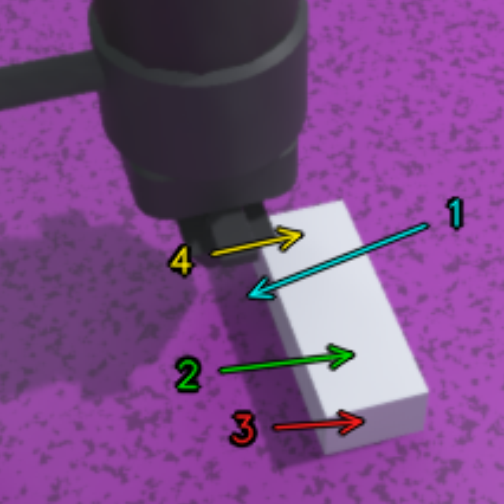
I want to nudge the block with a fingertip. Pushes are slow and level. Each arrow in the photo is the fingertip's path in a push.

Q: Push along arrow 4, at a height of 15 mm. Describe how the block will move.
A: It slides, and turns clockwise by about 20° (seen from above).
